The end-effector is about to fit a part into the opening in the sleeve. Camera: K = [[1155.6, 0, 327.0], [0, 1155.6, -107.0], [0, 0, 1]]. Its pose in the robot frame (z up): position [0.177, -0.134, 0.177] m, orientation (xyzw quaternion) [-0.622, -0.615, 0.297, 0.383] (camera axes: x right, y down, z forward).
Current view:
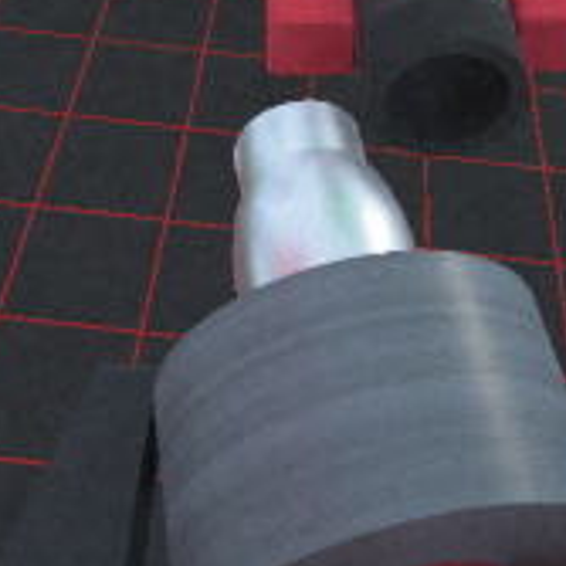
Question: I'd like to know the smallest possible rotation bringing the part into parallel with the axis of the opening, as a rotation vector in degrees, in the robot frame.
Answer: [-1, -4, -9]

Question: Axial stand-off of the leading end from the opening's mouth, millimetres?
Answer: 3.7 mm

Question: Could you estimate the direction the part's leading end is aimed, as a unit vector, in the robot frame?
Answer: [-0.98, -0.16, 0.14]

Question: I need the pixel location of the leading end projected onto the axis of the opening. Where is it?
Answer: [453, 127]

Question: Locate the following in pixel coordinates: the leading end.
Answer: [295, 139]

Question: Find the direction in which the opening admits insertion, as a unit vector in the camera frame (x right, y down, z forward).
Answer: [-0.06, -0.59, 0.80]

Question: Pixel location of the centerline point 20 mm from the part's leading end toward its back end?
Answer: [339, 321]

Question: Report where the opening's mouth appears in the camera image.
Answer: [448, 100]

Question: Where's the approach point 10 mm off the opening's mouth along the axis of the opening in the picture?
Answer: [462, 176]

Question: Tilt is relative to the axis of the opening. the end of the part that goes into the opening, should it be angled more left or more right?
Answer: right

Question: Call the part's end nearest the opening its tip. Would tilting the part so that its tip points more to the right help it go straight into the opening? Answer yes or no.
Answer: yes

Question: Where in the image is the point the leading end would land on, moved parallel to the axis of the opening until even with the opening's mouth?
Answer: [293, 112]

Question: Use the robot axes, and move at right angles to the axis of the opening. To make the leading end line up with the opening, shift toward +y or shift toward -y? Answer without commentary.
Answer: +y

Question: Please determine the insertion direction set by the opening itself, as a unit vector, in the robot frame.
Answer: [-1.00, 0.00, 0.07]

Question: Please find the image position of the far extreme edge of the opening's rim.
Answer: [450, 142]

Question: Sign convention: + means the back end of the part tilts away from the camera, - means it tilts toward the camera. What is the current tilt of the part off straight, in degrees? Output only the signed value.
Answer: +6

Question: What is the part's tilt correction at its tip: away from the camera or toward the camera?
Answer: The tip needs 6° away from the camera.

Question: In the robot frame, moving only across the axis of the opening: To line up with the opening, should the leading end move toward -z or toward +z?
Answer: +z

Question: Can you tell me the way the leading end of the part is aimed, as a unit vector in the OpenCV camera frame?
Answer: [-0.21, -0.65, 0.73]
